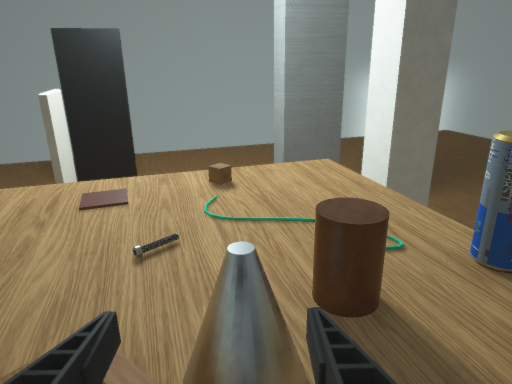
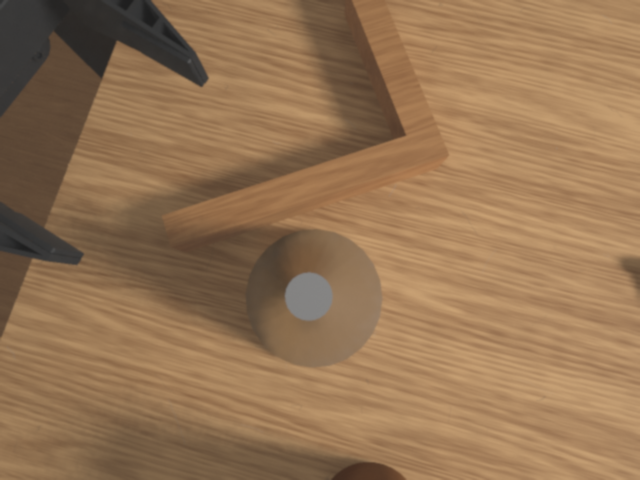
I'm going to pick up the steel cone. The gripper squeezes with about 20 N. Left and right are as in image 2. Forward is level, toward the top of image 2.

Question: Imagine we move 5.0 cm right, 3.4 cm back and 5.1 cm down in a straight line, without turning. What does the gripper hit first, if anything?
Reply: Nothing
